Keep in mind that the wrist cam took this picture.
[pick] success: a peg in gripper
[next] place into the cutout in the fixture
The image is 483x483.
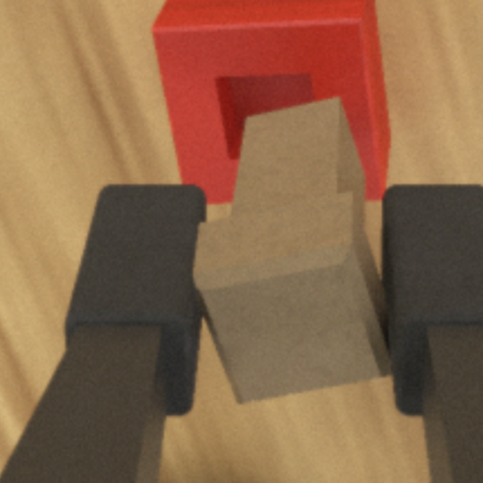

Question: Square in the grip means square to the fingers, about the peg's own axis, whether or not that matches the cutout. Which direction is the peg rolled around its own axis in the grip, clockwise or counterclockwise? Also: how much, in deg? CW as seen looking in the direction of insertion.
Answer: Counterclockwise, 16.3°

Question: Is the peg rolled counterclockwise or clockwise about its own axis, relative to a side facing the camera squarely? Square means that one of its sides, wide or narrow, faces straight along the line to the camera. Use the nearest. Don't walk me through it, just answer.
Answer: Counterclockwise

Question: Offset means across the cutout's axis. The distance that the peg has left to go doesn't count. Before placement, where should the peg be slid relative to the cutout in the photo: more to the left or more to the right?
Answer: It should be slid more to the left.

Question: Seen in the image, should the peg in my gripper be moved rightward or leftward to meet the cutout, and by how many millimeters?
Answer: Leftward, 5 mm

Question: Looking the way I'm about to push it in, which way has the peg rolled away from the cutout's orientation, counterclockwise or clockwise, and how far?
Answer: Counterclockwise, 8.8°.

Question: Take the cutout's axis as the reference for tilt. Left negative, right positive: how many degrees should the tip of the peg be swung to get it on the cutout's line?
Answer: 4.7°

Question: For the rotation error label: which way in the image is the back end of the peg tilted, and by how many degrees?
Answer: Right, 4.7°

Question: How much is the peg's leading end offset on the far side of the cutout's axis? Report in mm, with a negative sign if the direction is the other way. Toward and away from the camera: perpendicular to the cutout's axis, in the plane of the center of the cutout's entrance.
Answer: -1

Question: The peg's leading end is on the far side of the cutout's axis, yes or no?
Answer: No

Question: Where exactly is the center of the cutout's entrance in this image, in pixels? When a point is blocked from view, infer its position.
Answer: (268, 117)

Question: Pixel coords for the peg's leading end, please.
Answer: (306, 147)

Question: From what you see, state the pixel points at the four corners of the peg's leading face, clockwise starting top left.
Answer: (246, 117), (339, 96), (365, 176), (274, 195)

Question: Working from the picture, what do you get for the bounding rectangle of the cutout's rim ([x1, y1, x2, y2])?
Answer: [214, 73, 322, 160]

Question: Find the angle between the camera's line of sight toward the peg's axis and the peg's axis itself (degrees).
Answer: 34.4°

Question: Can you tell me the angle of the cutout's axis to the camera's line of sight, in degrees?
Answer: 34.8°

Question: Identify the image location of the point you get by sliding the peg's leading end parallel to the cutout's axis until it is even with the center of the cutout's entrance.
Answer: (312, 119)

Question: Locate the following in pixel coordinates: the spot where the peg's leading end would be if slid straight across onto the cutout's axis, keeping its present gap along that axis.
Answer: (261, 144)

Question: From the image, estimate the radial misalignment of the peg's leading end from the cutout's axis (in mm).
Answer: 5 mm
